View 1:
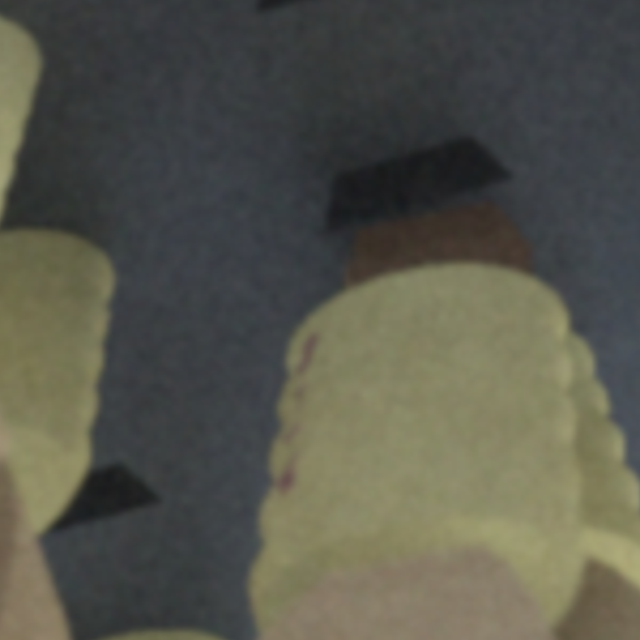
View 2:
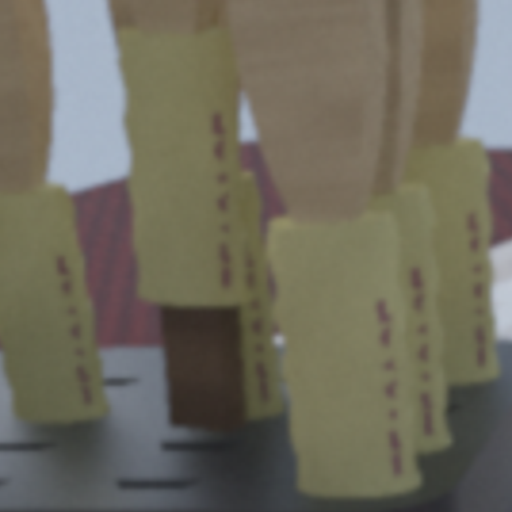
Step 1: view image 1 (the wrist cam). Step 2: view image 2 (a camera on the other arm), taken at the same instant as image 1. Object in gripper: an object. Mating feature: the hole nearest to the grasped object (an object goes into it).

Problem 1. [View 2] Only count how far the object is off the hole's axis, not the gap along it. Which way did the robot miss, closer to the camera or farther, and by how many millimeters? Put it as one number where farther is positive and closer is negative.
+2.8 mm

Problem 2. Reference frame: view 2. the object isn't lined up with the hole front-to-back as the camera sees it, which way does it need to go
forward, toward the camera

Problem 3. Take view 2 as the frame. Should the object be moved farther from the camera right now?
No

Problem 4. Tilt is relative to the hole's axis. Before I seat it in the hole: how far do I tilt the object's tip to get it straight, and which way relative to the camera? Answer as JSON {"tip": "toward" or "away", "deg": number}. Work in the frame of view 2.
{"tip": "toward", "deg": 2}

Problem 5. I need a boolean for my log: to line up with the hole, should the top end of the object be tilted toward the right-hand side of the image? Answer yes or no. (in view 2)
no

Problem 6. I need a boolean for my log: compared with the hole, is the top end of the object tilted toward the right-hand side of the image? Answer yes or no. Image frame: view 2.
yes

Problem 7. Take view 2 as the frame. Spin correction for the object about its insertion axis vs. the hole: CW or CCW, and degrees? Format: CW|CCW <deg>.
CCW 3

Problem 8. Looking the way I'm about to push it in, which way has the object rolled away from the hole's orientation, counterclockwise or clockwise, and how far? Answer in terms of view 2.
Clockwise, 3°.

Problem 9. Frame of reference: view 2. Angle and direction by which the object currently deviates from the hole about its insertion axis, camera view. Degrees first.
3° clockwise

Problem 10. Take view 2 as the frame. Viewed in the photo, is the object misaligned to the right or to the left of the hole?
Right
